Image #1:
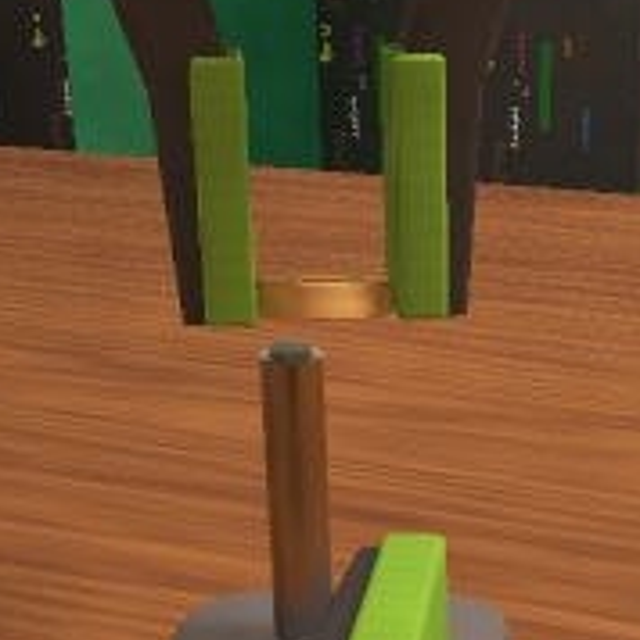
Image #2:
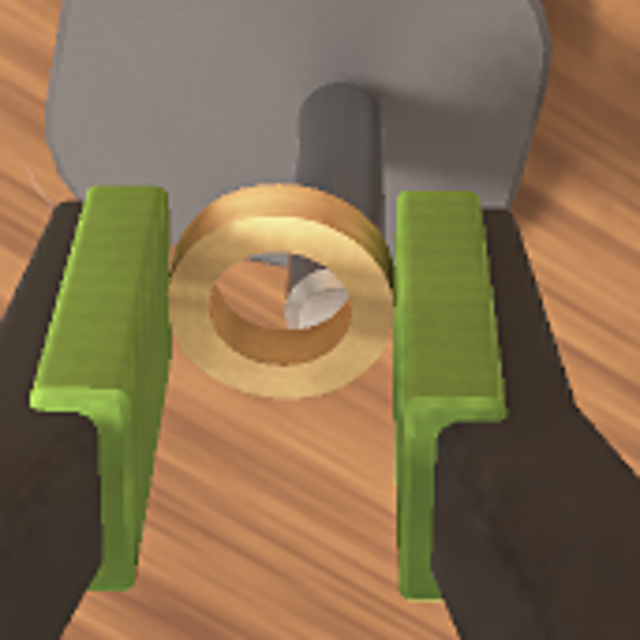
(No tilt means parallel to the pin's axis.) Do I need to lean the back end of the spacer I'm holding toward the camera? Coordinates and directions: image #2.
Yes.
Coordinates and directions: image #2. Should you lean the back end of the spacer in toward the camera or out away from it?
toward
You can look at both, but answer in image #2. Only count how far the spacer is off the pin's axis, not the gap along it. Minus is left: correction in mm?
4.1 mm
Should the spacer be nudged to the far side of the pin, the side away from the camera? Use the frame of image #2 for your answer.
Yes
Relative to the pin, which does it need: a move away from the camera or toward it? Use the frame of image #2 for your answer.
away
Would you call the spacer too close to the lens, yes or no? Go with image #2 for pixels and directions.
Yes
